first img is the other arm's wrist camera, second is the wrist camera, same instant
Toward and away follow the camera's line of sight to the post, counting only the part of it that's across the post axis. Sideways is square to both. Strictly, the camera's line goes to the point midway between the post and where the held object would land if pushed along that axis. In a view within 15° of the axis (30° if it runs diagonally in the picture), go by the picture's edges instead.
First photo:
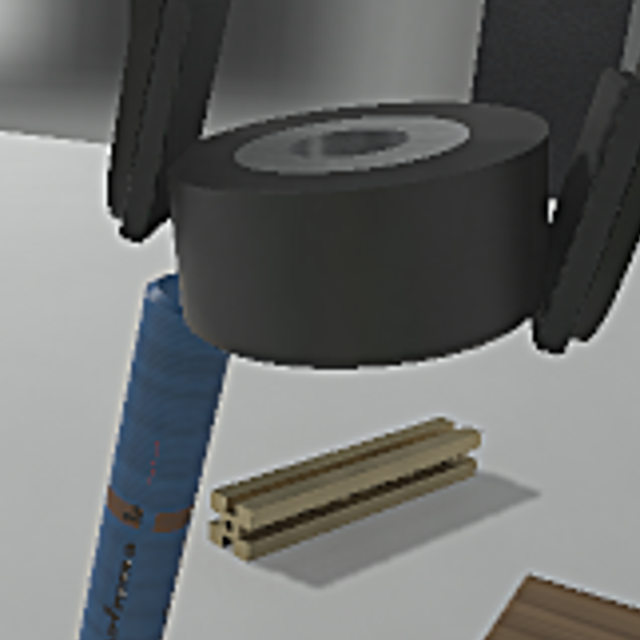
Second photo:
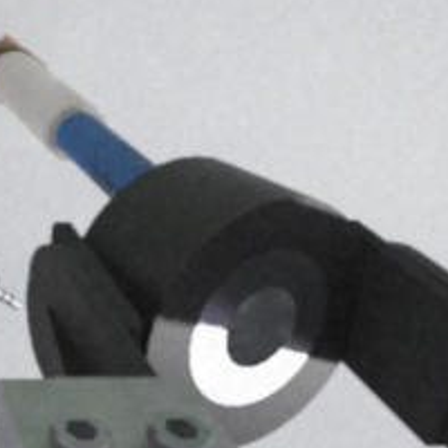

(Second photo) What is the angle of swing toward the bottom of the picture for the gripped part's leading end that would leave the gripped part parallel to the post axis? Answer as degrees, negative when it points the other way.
-12

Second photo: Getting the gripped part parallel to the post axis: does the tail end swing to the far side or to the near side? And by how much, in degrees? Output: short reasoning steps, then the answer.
If it were straight, the gripped part would be seen about 37° from end-on
It's seen about 51° from end-on
Its tail end leans 51 - 37 = 14° to the far side, so its leading end points to the near side
So: Near side, 14°

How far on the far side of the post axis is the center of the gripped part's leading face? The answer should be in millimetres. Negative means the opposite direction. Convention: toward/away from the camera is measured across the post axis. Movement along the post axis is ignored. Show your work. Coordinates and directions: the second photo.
The second photo: leading end at [164, 270], post at [254, 289]
The first photo: leading end at [358, 301], post at [195, 289]
Let g be the gap along the axis, d the offset away from the second photo's camera, and s the offset downward in the second photo
s ≈ 6.3 mm
In the second photo it looks -8.3 mm out along the axis: 0.65 g + 0.76 d - 0.03 s = -8.3
In the first photo it looks 1.9 mm out along the axis: 0.92 g + 0.31 d + 0.24 s = 1.9
Solving: g = 5.6 mm, d = -15.5 mm
So: -15.5
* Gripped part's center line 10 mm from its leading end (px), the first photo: [351, 194]
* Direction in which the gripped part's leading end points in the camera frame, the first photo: [0.15, 0.92, 0.36]
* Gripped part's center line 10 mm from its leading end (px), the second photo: [227, 308]
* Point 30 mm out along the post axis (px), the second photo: [416, 432]
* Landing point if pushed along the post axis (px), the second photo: [144, 250]
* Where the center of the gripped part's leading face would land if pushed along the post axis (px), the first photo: [342, 356]
